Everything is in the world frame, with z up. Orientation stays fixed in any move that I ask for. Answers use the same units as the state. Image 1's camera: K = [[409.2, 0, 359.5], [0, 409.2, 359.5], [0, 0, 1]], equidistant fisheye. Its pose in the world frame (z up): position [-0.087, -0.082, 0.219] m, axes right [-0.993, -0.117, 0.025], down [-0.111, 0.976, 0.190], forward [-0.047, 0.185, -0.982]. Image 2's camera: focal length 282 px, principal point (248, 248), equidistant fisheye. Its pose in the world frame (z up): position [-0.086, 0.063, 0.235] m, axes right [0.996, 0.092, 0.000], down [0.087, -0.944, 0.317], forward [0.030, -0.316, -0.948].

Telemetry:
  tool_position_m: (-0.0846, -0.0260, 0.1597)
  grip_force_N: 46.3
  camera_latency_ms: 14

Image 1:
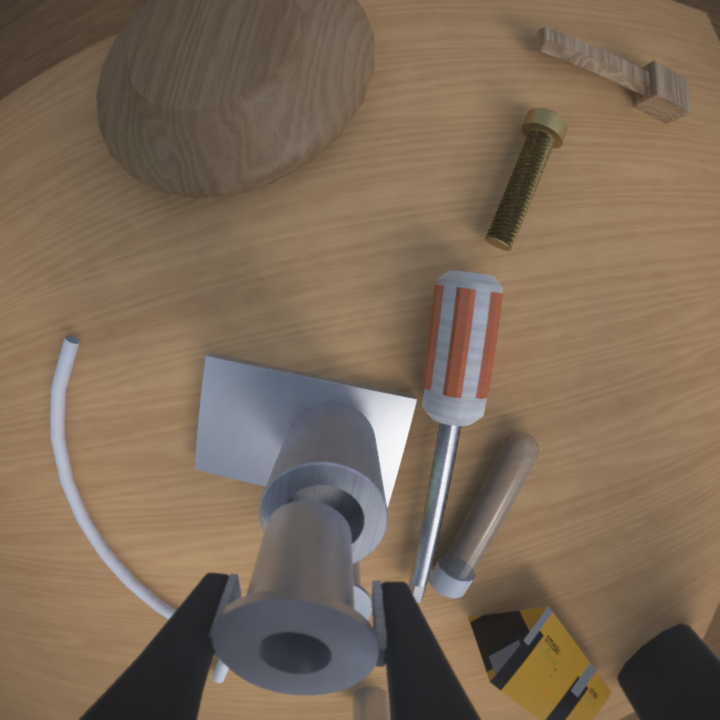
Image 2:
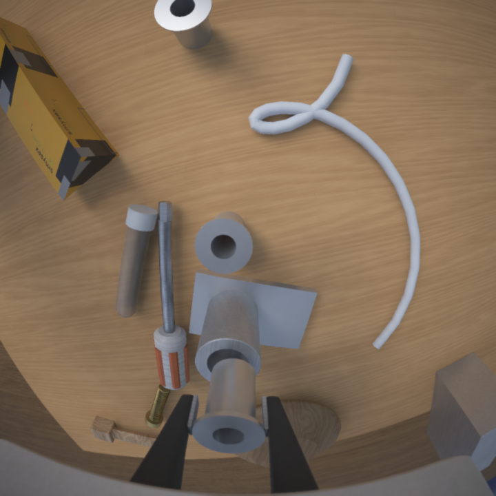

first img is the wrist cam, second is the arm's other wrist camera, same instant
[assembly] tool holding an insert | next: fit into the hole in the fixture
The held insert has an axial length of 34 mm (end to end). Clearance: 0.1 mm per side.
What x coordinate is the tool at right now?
-0.0846 m
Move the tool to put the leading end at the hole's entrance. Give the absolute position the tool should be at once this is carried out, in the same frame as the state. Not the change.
(-0.0876, -0.0264, 0.1531)
